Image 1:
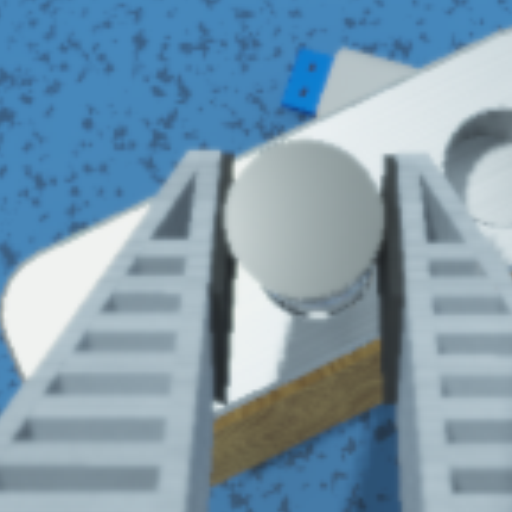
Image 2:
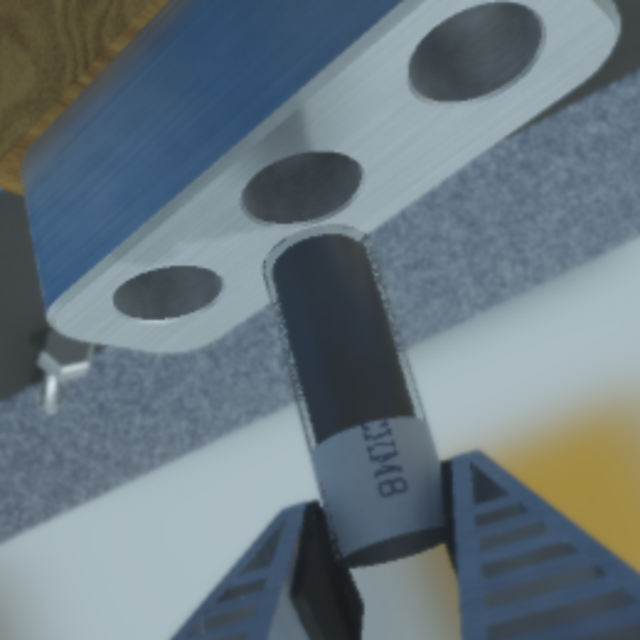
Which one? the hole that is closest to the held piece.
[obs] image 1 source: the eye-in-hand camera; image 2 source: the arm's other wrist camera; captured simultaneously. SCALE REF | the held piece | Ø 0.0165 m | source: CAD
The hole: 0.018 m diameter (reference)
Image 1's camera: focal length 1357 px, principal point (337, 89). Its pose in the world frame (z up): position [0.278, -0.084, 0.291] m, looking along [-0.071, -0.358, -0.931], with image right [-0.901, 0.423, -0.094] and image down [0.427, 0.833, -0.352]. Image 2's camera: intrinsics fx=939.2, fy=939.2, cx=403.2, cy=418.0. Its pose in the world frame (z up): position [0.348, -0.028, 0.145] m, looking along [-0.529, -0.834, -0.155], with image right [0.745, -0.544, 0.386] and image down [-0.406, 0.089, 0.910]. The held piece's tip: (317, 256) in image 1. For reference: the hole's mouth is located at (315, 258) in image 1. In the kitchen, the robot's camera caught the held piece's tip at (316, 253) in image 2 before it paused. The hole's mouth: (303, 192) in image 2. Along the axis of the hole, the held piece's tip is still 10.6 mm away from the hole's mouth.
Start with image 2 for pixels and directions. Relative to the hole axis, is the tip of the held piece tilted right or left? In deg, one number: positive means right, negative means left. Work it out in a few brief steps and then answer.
Tip at (316, 253)
50 mm back along its center line: (411, 590)
If it were straight, that would be at (413, 590)
The difference has a component of 2.1 px left
At about 7.87 px/mm, that's 2.1 / 7.87 = 0.3 mm
Its back end leans asin(0.3 / 50) = 0° that way
=> 0
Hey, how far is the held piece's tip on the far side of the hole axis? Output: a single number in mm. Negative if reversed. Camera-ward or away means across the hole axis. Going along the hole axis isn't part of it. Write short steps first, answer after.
Tip at (316, 253), hole at (303, 192)
Gap along the axis ≈ 10.6 mm
Pushed straight in, it lands at (298, 191)
Its miss has a component of 1.6 px closer to the camera
Scale that way ≈ 3.79 px/mm
Offset = 1.6 / 3.79 = 0.4 mm
=> -0.4
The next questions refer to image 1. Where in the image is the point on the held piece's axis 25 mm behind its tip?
(312, 243)
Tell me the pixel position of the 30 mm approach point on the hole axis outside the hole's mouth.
(308, 242)
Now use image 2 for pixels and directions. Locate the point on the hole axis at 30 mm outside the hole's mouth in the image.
(356, 374)
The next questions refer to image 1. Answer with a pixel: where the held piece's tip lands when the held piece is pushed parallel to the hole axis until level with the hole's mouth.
(319, 261)
